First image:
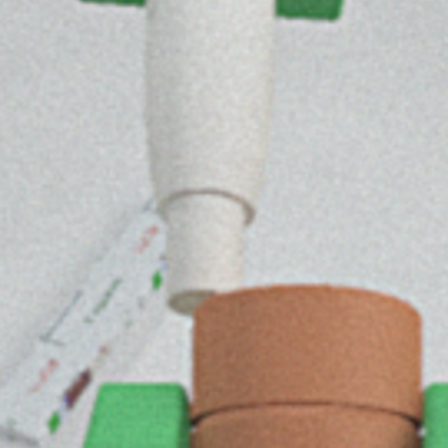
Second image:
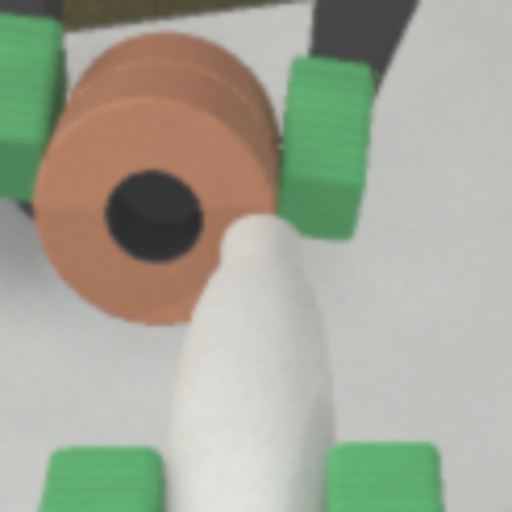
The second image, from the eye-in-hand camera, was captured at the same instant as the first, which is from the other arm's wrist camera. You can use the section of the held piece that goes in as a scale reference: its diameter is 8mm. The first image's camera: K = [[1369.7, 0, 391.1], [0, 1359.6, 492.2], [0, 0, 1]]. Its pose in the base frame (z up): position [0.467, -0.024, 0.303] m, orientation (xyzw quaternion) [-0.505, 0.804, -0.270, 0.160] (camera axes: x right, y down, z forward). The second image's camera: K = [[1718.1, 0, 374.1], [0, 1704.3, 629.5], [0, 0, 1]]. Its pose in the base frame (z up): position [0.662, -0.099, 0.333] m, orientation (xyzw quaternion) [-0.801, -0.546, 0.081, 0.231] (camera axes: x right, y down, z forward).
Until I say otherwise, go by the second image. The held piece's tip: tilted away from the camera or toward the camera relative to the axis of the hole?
Toward

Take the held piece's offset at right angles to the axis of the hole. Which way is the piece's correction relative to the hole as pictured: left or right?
Left
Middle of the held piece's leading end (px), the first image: (204,304)
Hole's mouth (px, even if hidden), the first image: (308,315)
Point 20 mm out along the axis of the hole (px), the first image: (309,128)
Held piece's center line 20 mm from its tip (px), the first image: (207,130)
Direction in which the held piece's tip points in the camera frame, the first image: [0.02, 0.96, -0.27]
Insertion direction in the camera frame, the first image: [0.00, 0.99, -0.15]
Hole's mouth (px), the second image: (154,217)
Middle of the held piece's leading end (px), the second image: (262,249)
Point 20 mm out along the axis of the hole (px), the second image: (134,301)
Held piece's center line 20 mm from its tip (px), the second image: (256,361)
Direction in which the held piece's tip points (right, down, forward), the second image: [-0.02, -0.67, 0.75]
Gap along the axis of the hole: 1.5 mm
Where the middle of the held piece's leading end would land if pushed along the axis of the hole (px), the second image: (263,243)
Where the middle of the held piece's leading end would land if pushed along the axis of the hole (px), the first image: (203,319)
